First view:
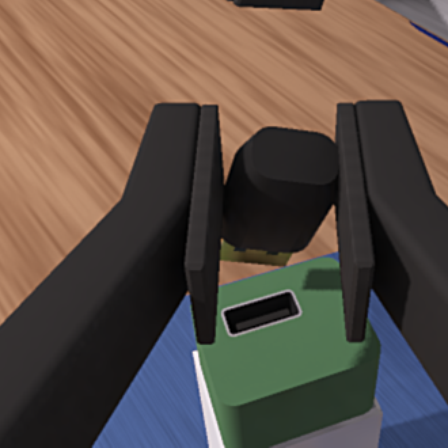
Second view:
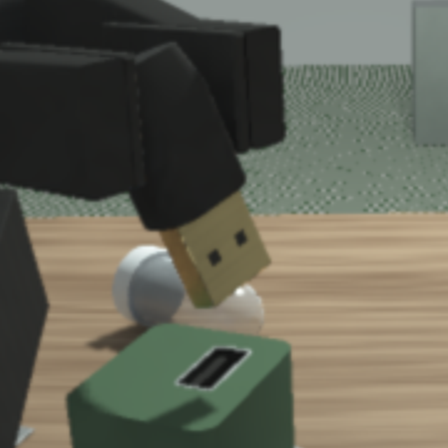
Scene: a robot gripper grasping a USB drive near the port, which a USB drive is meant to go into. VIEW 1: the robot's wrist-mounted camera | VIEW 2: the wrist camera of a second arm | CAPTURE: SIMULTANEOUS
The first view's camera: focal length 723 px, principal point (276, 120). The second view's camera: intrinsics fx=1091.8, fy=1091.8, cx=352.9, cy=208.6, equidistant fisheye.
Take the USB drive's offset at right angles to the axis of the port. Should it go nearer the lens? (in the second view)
No
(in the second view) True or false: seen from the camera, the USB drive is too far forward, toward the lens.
True
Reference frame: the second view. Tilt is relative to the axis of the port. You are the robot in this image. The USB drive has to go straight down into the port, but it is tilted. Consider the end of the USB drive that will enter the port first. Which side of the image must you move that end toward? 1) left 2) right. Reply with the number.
1
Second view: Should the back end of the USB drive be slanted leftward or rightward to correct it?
It should be slanted rightward.
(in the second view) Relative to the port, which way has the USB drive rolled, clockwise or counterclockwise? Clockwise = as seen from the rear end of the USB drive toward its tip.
clockwise
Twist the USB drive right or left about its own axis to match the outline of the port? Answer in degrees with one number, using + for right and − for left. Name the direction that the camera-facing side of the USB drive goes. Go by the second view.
19
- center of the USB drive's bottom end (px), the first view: (250, 251)
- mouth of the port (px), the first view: (261, 312)
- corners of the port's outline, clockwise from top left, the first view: (222, 311), (290, 290), (300, 314), (230, 335)
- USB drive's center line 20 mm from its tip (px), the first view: (275, 198)
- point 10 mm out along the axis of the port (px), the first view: (259, 277)
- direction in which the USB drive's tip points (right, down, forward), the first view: [-0.21, 0.53, 0.82]
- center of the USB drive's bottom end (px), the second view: (234, 285)
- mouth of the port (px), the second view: (214, 367)
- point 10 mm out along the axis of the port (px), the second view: (209, 301)
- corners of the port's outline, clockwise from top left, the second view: (175, 383), (217, 346), (250, 351), (210, 390)
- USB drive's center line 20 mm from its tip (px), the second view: (172, 151)
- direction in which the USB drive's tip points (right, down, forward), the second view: [0.37, 0.88, 0.29]
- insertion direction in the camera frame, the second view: [0.01, 0.95, 0.31]
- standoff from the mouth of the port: 12.6 mm
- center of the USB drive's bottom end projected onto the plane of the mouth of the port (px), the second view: (238, 370)
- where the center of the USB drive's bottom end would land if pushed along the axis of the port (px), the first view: (253, 296)
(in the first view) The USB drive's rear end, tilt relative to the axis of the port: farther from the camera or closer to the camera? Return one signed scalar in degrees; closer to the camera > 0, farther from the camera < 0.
17
